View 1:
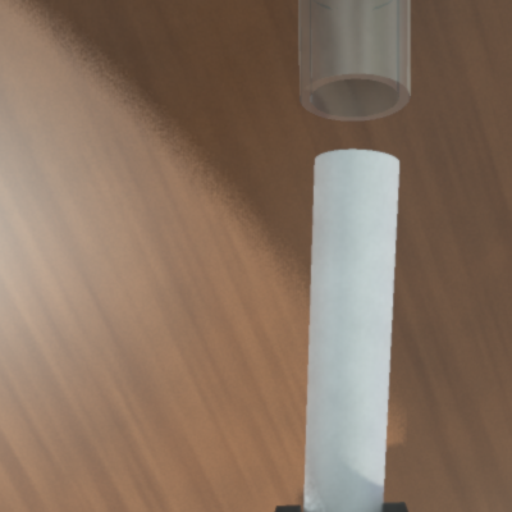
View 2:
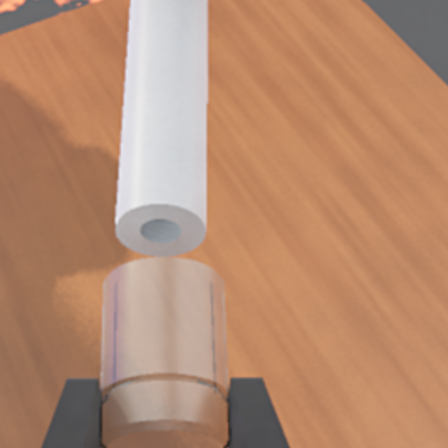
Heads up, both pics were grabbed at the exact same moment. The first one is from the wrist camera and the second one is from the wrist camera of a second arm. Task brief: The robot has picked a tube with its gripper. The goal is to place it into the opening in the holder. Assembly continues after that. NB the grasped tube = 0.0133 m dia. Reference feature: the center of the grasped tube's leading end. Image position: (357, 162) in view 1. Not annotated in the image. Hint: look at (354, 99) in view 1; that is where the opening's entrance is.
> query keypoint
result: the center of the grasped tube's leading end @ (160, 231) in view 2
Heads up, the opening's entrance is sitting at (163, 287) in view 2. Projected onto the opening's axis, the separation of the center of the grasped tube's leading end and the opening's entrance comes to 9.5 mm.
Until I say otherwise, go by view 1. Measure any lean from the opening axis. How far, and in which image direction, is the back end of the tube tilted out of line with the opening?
3° to the left
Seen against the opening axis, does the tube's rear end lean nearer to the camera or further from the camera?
further
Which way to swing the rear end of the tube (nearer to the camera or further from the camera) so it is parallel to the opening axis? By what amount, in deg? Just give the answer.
3° nearer
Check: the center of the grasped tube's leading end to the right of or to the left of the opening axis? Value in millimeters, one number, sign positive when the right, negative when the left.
0.4
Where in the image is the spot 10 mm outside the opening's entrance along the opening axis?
(354, 165)
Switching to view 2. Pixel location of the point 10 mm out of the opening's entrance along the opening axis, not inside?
(163, 227)
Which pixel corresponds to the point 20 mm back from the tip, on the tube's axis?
(164, 127)
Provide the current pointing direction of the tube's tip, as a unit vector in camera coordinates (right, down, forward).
[-0.04, 0.86, -0.51]
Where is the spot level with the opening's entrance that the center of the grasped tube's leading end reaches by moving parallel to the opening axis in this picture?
(161, 288)
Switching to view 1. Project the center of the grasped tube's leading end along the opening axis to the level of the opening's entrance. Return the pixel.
(356, 99)
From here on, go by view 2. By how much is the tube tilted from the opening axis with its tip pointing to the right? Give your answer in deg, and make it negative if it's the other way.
-2
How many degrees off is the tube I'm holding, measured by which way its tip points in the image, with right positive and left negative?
-2°
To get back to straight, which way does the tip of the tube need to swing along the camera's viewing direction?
Away from the camera
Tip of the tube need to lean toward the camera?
No
